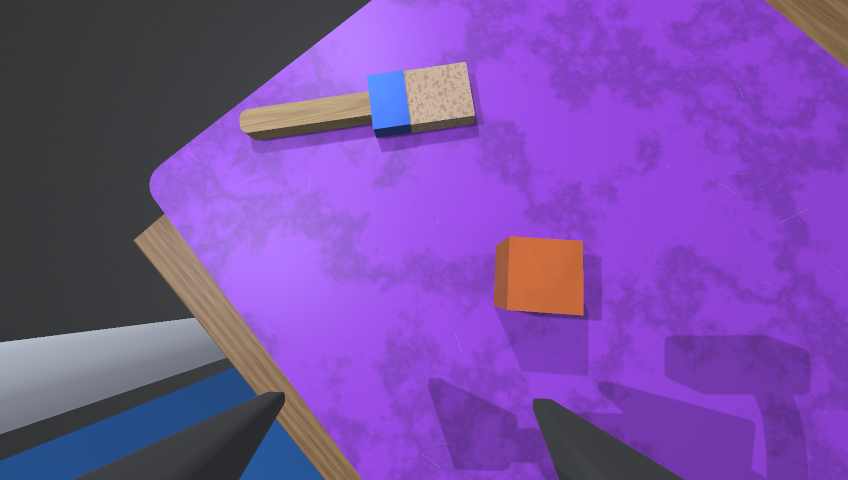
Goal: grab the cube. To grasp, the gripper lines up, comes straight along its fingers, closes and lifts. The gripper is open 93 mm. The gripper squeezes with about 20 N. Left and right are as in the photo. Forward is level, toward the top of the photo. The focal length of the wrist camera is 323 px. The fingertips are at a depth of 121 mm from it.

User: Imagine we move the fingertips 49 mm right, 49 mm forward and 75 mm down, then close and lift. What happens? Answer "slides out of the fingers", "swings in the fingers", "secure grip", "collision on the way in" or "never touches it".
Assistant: secure grip

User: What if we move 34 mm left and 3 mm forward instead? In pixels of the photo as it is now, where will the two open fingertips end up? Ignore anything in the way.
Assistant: (196, 387) and (439, 393)

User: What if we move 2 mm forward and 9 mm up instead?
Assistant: (273, 399) and (540, 406)

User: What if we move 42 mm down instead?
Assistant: (322, 369) and (507, 373)
